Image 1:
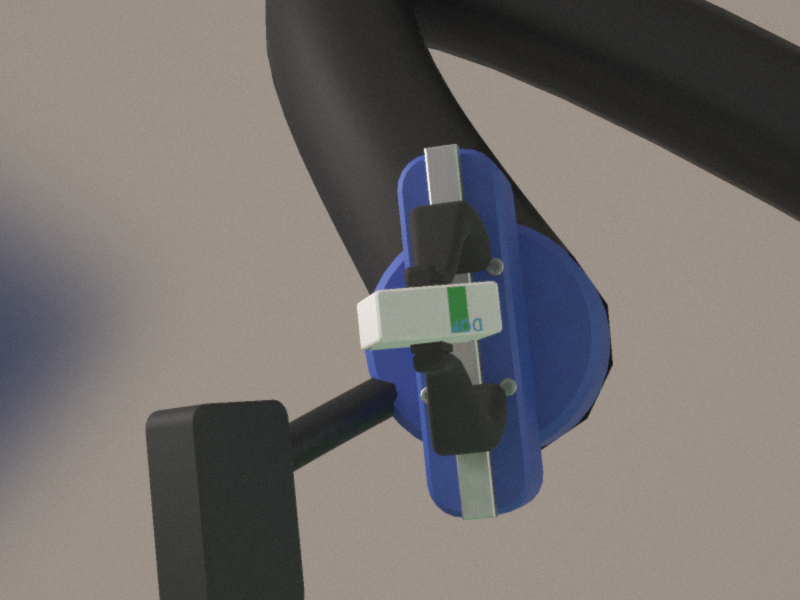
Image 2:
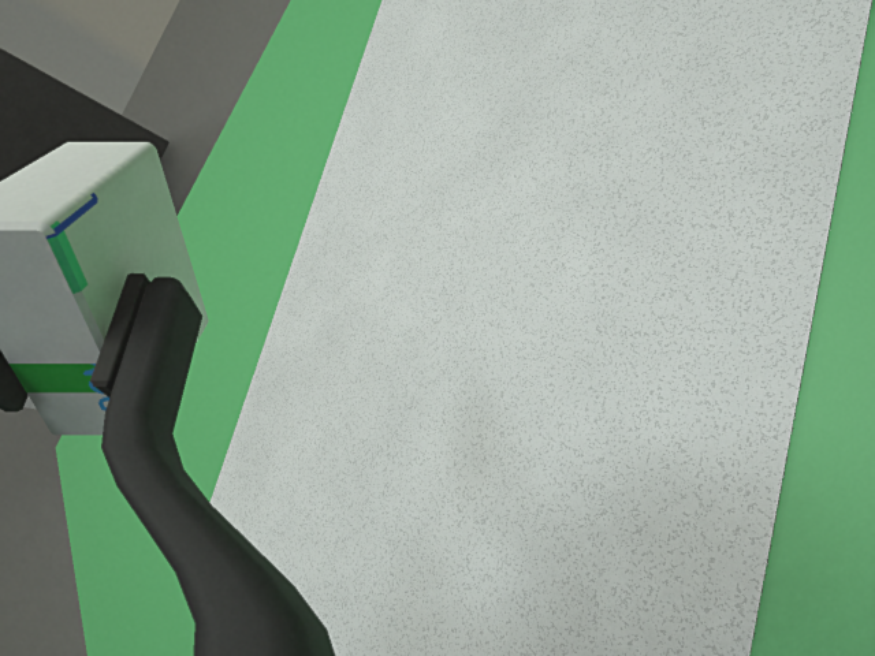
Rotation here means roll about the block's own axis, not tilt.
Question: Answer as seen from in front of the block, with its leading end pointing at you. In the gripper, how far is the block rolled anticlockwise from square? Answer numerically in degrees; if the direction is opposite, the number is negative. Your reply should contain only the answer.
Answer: 0
